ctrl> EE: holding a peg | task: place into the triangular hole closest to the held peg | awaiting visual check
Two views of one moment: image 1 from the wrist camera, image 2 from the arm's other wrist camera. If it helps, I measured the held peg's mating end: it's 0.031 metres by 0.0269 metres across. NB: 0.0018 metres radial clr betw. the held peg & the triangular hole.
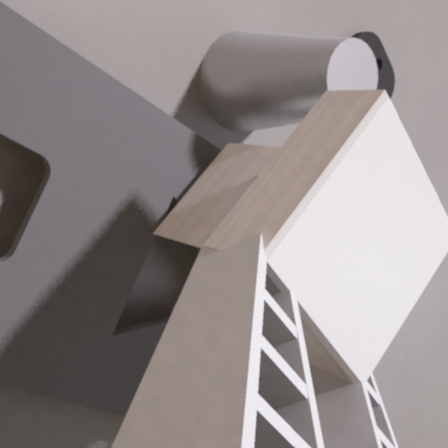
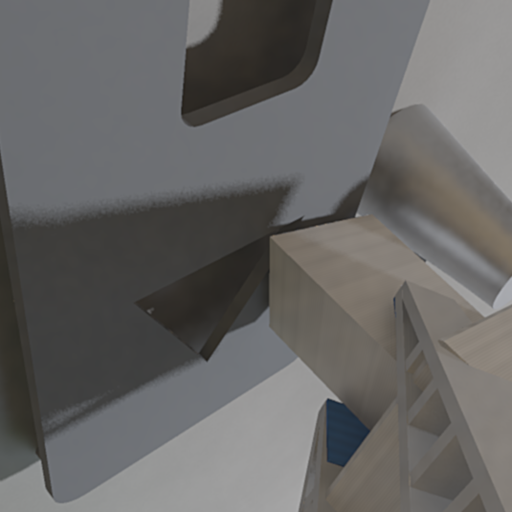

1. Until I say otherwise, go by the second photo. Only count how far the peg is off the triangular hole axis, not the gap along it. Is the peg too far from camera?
Yes
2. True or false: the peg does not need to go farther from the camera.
True
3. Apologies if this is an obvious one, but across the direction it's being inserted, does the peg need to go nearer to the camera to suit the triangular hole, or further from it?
nearer
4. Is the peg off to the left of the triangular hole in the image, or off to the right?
It's off to the right.
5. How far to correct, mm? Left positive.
16.1 mm
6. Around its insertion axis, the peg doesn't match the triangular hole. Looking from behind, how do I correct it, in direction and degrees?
Counter-clockwise by 18°
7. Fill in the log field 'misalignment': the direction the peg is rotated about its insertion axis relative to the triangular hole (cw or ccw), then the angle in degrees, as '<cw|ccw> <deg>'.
cw 18
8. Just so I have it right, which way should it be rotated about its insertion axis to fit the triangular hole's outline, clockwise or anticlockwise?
Anticlockwise
